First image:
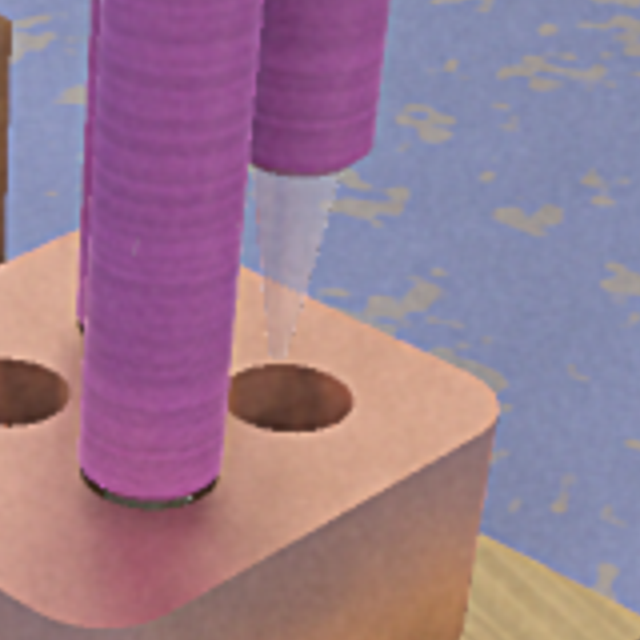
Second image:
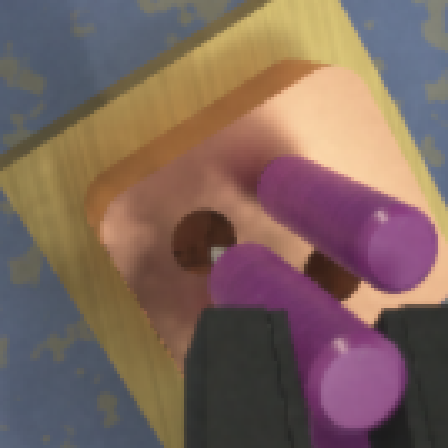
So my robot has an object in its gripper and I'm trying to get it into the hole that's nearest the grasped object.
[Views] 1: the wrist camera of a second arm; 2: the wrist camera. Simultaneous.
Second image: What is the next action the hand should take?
It's lined up and straight, so guide it straight in.
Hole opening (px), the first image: [286, 397]
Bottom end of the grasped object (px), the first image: [277, 355]
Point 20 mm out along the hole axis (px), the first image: [313, 141]
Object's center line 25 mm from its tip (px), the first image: [310, 23]
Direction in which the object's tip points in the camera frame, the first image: [0.03, 0.80, 0.60]
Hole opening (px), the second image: [204, 242]
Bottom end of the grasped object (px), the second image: [214, 252]
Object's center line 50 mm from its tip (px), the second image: [337, 366]
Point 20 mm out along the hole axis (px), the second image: [241, 276]
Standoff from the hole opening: 0.31 cm
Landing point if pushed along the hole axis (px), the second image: [209, 247]
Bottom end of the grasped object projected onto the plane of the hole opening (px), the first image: [274, 393]
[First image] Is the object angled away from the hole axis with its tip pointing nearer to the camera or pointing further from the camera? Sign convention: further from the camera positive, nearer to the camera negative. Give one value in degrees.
0.1
